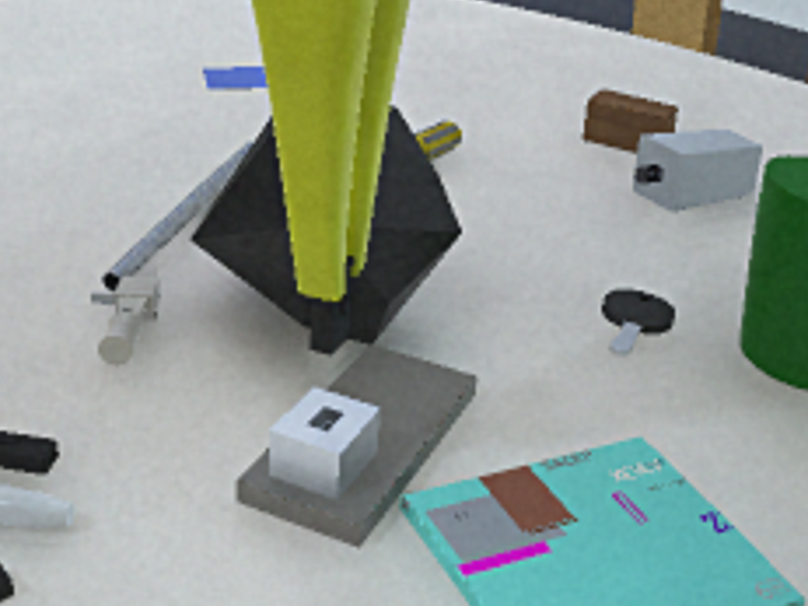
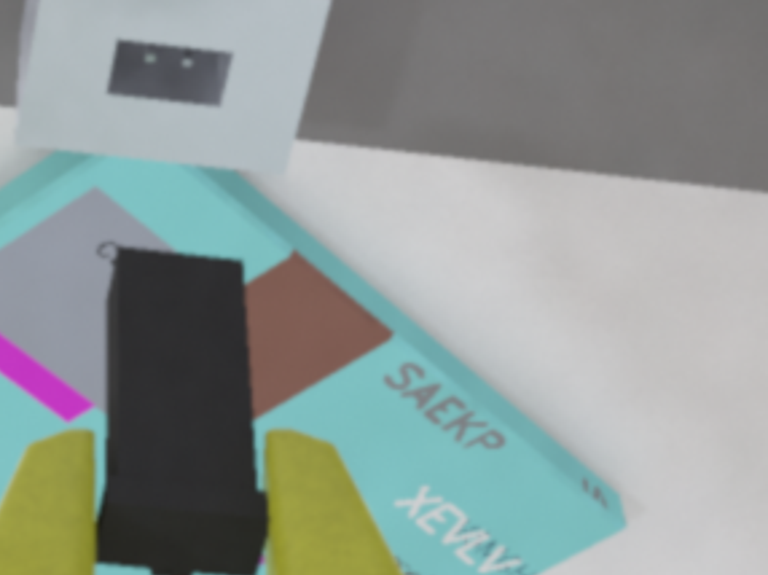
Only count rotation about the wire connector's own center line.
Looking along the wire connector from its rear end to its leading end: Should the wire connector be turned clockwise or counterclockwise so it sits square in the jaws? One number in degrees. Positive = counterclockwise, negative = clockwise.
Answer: 9
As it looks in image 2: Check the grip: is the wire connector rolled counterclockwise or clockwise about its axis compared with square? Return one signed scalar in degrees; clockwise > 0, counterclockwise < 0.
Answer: 9
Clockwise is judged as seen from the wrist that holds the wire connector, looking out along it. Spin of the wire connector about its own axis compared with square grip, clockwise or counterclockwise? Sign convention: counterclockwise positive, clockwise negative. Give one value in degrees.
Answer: -9
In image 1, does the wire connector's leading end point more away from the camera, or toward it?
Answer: away
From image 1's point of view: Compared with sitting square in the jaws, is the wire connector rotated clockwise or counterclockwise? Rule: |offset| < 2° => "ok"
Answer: clockwise
